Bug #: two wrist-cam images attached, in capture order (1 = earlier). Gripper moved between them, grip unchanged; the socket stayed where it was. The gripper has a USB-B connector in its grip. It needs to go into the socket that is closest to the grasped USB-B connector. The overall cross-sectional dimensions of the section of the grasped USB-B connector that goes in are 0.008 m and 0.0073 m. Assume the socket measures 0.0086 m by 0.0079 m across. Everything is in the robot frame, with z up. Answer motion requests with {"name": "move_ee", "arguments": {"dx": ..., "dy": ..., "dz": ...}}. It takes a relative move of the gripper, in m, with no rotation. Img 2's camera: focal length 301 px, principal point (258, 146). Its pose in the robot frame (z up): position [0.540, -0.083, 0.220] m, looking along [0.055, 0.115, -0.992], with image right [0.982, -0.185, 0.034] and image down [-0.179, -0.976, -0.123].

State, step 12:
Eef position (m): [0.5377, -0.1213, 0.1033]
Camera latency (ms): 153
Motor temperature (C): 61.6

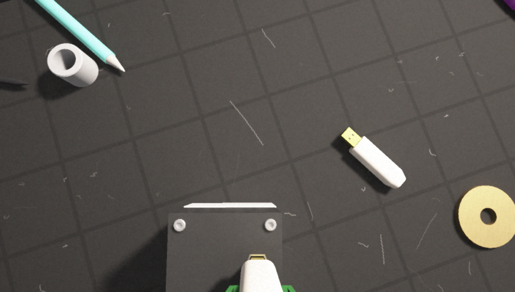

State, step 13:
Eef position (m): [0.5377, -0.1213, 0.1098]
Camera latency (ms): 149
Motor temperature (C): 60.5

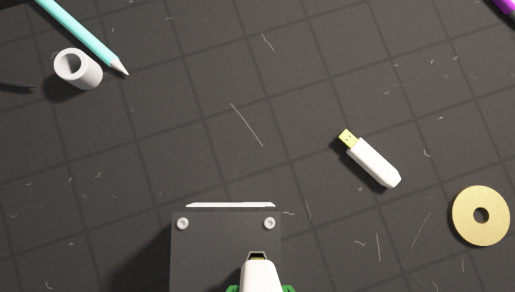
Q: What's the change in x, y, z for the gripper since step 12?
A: [0.0000, 0.0000, 0.0065]
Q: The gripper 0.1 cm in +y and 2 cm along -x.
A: {"name": "move_ee", "arguments": {"dx": -0.0200, "dy": 0.0010, "dz": 0.0000}}
